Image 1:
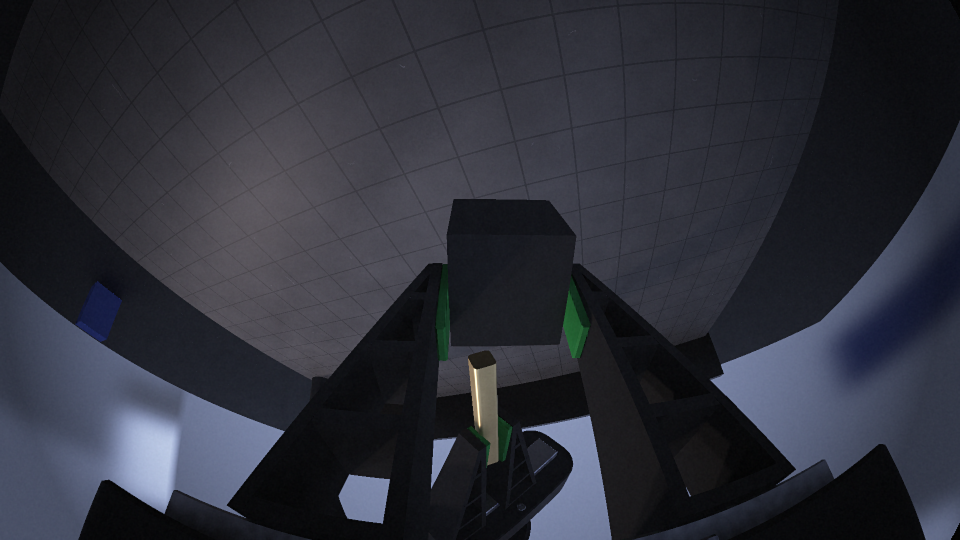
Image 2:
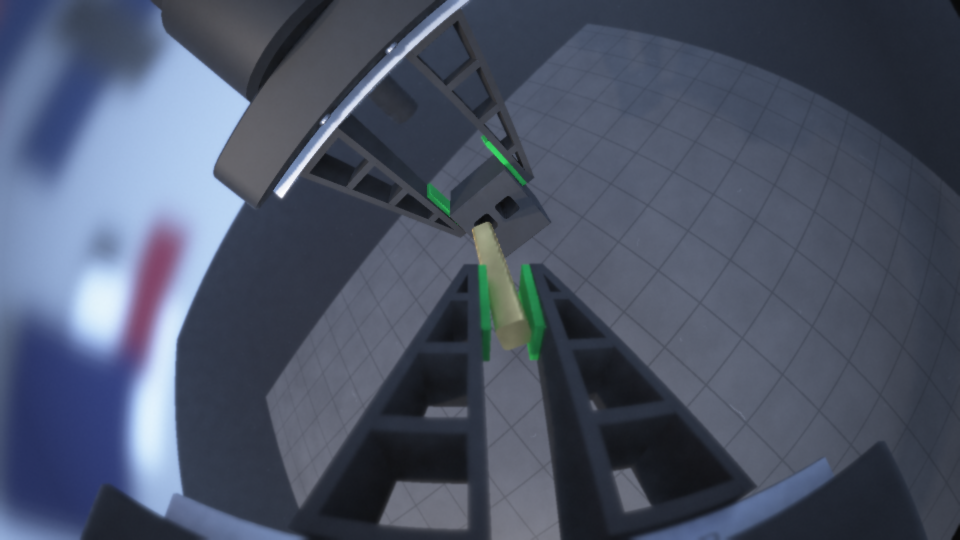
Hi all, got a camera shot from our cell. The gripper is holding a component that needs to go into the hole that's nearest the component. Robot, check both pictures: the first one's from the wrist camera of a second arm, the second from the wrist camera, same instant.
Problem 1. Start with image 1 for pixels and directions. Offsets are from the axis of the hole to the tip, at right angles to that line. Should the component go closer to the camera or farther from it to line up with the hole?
Farther
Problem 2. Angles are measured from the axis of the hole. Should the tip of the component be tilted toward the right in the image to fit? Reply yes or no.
yes
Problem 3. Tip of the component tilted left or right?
Left
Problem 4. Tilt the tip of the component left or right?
Right
